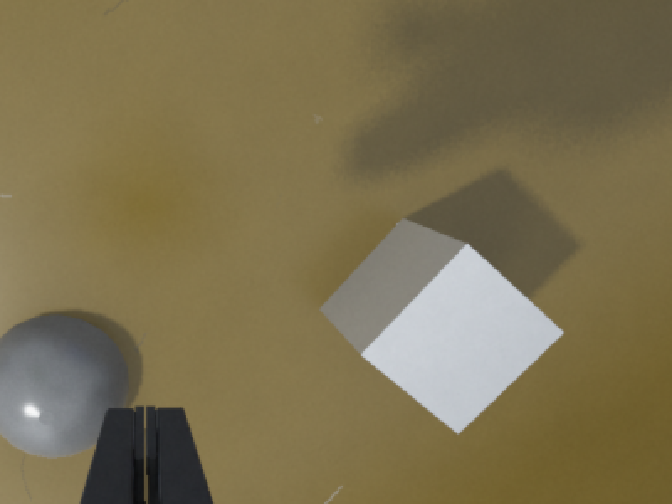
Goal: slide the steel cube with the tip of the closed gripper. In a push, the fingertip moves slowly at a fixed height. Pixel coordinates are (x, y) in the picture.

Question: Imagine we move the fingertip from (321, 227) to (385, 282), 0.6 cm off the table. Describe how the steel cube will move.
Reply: It slides along with almost no turn.
